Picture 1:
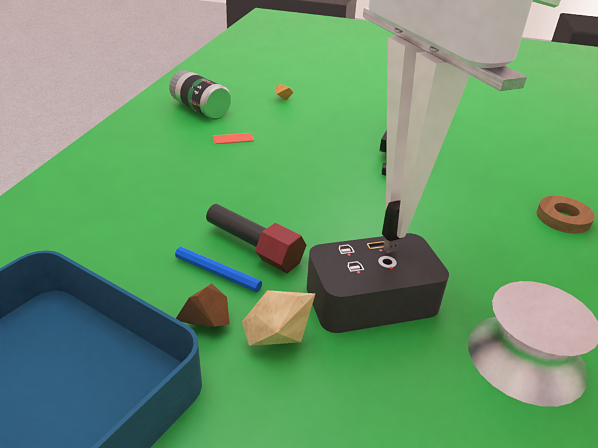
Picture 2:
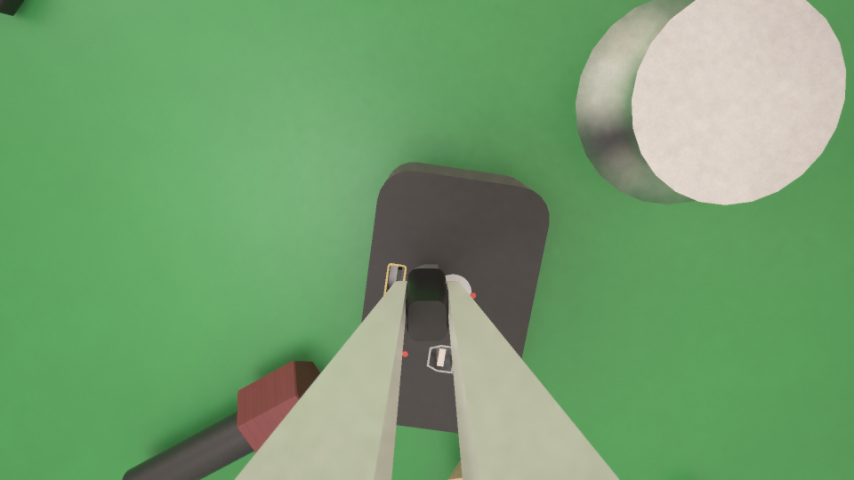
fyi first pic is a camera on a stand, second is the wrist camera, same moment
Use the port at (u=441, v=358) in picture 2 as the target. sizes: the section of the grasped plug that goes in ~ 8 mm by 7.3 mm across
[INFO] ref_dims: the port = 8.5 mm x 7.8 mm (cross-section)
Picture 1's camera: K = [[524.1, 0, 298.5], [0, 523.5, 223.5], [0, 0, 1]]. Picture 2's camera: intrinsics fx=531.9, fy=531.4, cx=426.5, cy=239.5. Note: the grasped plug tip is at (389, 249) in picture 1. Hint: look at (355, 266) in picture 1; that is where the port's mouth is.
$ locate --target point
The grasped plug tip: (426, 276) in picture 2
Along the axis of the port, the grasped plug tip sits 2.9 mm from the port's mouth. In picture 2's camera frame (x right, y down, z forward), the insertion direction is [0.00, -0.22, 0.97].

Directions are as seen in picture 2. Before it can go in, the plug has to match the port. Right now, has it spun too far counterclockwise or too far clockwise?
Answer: counterclockwise
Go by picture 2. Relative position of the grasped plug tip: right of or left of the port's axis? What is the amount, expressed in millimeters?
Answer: Left, 4 mm
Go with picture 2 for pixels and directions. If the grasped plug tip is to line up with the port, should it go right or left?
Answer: Right
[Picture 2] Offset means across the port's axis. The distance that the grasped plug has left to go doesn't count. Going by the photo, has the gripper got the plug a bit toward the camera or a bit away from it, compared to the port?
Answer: A bit toward the camera, 30 mm.
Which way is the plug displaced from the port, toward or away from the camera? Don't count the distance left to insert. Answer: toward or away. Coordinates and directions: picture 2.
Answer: toward
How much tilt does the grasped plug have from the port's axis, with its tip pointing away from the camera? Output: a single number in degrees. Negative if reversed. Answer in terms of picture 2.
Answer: -1
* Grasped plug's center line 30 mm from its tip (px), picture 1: (396, 214)
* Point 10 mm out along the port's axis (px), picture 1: (356, 254)
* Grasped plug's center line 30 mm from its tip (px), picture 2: (427, 310)
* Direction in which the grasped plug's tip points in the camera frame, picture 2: [-0.01, -0.23, 0.97]
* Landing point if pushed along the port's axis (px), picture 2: (426, 273)
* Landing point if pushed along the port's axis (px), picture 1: (388, 252)
